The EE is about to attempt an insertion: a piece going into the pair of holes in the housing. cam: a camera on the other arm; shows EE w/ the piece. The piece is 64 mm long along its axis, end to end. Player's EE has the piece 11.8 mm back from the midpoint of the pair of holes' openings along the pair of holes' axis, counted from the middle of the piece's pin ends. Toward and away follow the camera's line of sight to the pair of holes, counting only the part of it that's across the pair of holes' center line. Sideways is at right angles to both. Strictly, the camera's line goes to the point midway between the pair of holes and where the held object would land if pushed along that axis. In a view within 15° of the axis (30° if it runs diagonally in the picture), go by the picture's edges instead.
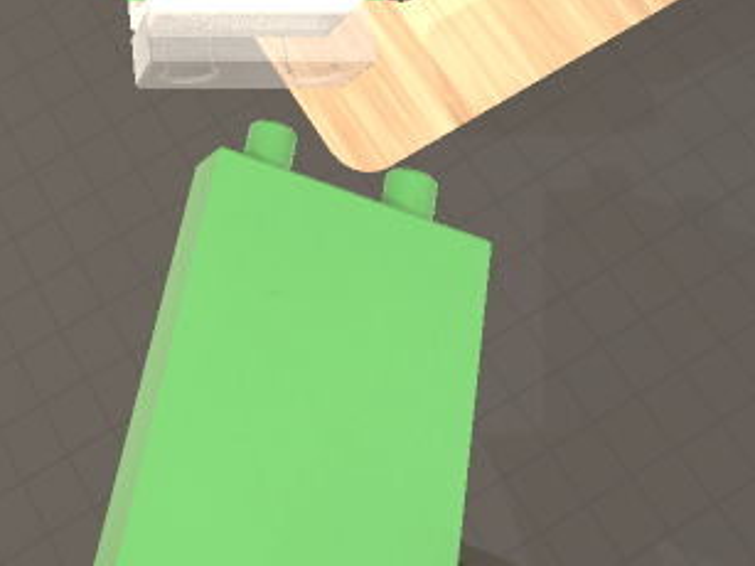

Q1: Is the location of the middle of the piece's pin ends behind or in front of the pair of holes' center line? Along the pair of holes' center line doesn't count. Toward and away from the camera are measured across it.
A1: In front

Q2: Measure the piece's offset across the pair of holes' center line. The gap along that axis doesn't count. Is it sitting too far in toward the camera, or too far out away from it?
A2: Too far in toward the camera

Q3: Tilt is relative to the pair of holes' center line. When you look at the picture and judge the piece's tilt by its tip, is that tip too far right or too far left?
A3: The tip is too far right.

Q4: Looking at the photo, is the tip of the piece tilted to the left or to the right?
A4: To the right.

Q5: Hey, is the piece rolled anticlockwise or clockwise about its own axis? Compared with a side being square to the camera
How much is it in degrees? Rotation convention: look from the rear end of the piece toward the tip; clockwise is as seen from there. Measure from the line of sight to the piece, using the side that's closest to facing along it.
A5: 19° clockwise

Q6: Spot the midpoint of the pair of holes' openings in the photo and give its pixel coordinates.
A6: (251, 75)

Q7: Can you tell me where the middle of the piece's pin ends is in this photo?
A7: (342, 150)

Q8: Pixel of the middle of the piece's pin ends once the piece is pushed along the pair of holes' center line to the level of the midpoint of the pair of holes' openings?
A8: (325, 60)

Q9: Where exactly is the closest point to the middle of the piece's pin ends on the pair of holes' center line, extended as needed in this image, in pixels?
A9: (264, 161)

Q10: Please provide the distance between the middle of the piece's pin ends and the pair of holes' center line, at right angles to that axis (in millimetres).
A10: 9.9
